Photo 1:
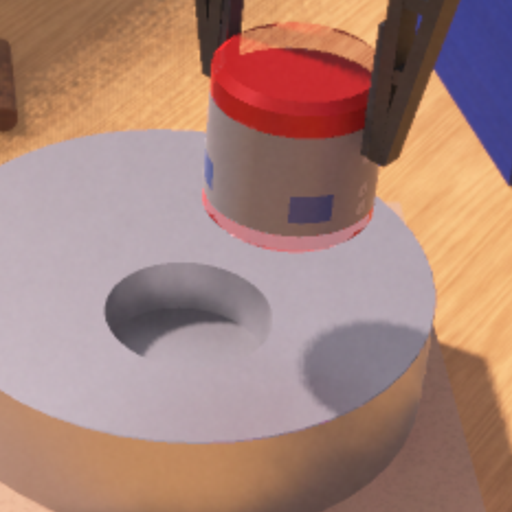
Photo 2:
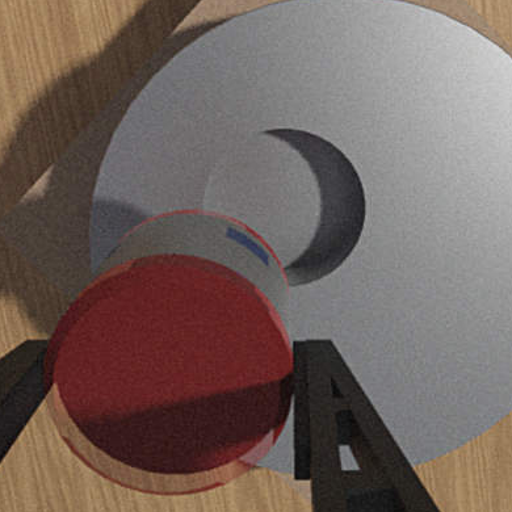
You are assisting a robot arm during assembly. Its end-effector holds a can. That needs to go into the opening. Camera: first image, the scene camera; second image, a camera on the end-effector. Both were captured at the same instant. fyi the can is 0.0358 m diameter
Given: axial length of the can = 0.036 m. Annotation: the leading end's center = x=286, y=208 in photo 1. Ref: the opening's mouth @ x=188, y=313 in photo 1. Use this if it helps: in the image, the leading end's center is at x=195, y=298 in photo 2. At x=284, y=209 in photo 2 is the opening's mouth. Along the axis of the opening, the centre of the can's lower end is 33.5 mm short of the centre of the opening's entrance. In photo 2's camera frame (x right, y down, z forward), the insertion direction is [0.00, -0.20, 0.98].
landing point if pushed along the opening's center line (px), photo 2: x=213, y=248
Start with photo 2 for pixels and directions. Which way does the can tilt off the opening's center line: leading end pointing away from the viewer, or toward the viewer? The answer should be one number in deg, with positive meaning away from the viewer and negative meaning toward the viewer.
0
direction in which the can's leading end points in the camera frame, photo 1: [0.01, 0.82, 0.57]
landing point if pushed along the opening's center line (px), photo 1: x=272, y=330
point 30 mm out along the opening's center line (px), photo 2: x=283, y=245
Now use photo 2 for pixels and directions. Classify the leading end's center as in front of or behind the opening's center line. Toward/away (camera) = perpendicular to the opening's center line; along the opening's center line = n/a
behind
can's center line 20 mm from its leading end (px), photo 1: x=294, y=128
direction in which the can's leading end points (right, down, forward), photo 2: [-0.02, -0.20, 0.98]
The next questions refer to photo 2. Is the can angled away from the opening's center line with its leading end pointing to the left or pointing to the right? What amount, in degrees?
1° left
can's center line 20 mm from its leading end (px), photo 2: x=181, y=342
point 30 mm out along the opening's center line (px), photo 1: x=196, y=205
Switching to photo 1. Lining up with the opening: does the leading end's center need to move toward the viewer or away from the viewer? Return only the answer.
away
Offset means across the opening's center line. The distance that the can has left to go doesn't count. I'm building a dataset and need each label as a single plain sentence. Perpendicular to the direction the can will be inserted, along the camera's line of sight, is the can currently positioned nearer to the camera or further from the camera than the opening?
It is positioned nearer to the camera.
